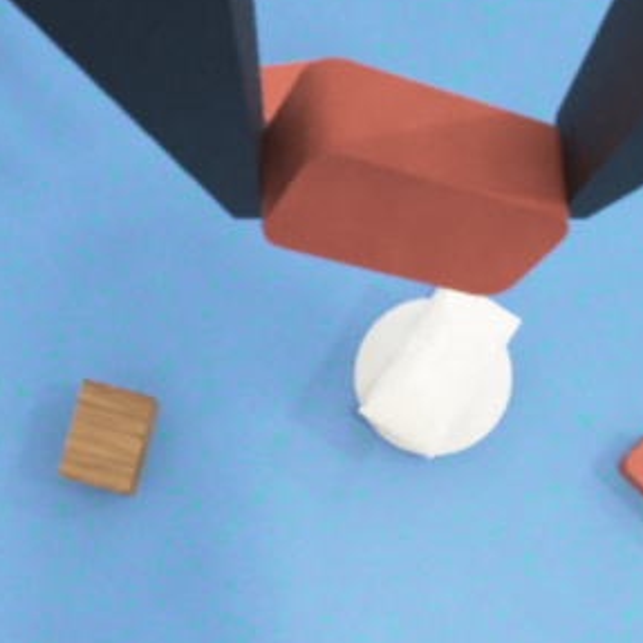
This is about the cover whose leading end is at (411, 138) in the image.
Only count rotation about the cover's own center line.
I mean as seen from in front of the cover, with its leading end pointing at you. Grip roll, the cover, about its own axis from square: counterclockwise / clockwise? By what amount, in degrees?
counterclockwise, 24°
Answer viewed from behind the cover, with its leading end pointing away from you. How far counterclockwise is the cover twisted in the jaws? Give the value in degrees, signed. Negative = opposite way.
-24
